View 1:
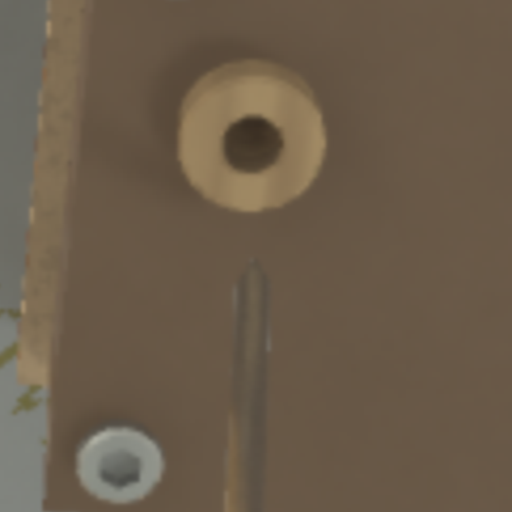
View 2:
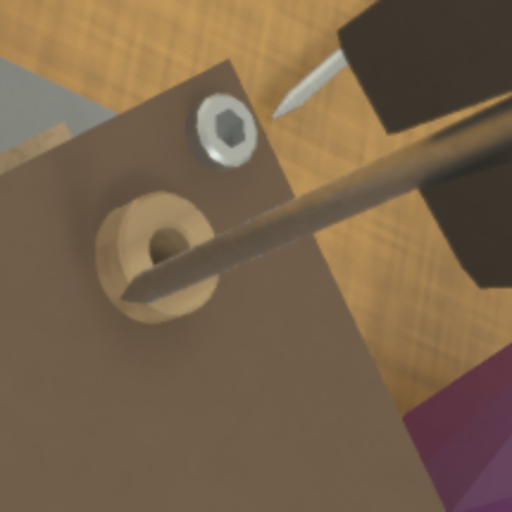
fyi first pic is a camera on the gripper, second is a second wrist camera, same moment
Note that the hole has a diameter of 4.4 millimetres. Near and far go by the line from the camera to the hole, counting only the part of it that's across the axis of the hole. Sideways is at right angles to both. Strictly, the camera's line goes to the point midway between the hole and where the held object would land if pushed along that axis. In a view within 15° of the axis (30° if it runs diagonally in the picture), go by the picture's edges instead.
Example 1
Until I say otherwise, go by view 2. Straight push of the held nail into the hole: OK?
Not yet. Tilt the held nail's rear end 9.0° away from the camera, pivoting on its leading end. Shift the held nail 0.20 cm up in the image and 0.79 cm away from the camera. Then guide it straight in.
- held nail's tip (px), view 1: (254, 259)
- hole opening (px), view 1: (252, 146)
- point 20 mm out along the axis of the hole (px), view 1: (266, 263)
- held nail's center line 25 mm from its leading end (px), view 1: (246, 469)
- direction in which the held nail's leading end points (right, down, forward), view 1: [0.07, -0.57, 0.82]
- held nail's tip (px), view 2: (122, 298)
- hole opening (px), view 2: (172, 251)
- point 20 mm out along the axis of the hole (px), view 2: (354, 177)
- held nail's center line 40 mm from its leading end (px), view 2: (471, 140)
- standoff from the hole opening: 0.15 cm
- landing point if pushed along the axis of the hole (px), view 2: (110, 303)
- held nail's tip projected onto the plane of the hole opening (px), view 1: (253, 250)
